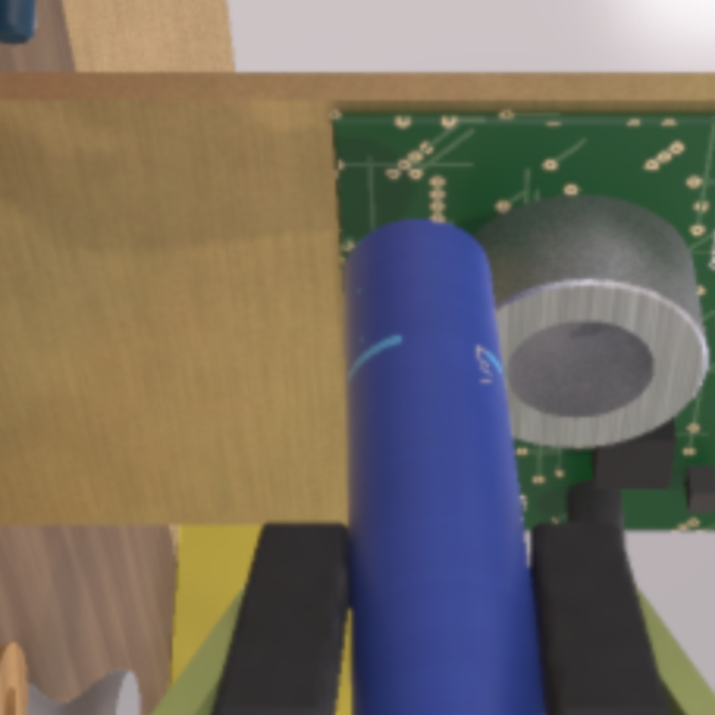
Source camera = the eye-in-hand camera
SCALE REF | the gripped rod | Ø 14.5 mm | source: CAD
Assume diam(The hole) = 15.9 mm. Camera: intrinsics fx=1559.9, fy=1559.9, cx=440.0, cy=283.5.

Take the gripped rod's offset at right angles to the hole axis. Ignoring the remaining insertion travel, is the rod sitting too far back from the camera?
No.
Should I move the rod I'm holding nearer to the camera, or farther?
I should move it farther.
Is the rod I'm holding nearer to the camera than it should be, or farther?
It's nearer than it should be.
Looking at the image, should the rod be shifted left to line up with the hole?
No
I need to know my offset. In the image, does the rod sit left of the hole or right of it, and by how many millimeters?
Left of it, 16.5 mm
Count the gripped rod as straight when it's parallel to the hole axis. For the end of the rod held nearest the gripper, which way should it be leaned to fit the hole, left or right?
left
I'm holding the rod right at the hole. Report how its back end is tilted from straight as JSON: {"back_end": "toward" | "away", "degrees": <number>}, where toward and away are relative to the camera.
{"back_end": "toward", "degrees": 6}
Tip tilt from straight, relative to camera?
6° away from the camera.
